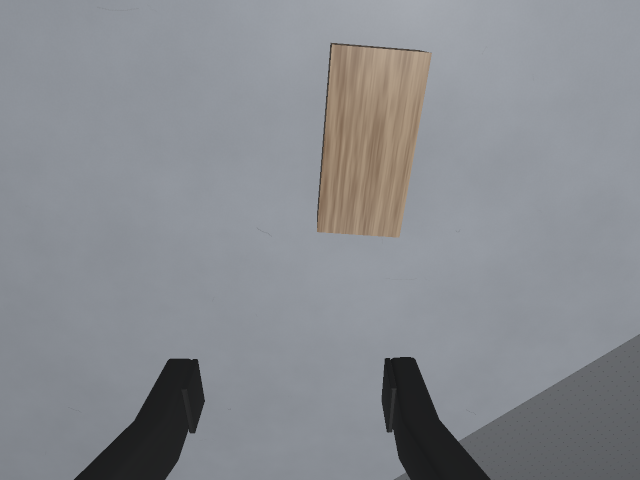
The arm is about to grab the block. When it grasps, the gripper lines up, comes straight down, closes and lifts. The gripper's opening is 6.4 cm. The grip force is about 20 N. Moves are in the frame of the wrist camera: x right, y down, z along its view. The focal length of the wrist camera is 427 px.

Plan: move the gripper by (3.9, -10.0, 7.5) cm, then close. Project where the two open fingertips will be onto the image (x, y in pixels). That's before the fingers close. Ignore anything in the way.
(314, 145) and (435, 144)

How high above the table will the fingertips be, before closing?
1.5 cm

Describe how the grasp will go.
It's held firmly, and lifts cleanly.

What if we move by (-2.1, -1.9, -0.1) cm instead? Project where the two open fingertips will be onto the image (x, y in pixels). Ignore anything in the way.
(141, 326) and (322, 325)

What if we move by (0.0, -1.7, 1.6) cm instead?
(212, 324) and (376, 323)
